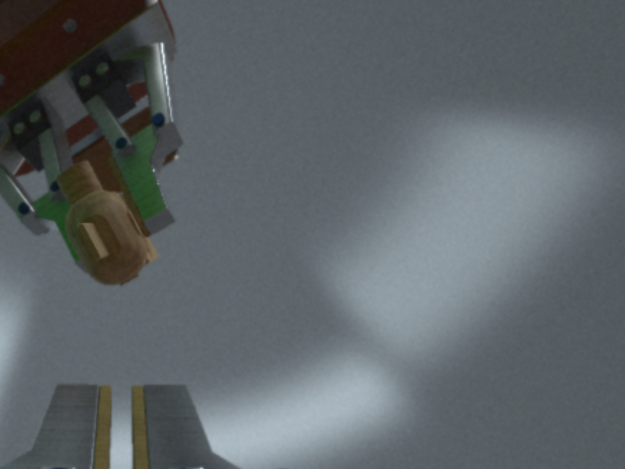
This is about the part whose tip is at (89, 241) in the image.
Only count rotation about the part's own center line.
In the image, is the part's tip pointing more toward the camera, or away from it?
Toward
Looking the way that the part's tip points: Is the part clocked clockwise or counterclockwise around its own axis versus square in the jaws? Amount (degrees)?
Counterclockwise, 1°
